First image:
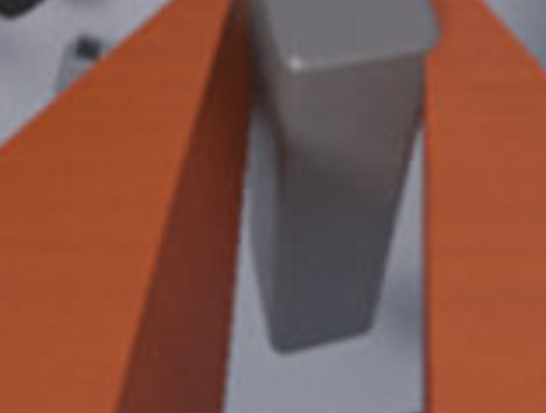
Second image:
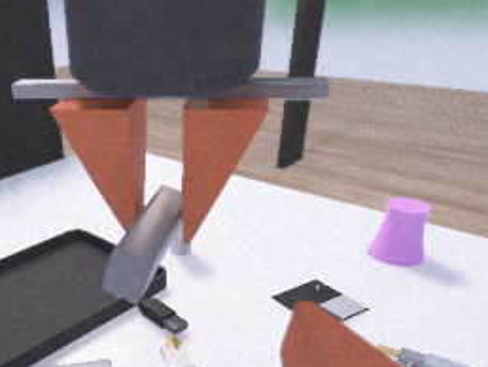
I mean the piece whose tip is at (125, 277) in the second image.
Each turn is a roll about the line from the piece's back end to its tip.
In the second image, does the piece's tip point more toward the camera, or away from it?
toward

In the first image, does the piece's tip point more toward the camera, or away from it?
away

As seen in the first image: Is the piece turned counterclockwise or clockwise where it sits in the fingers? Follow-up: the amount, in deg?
counterclockwise, 18 degrees
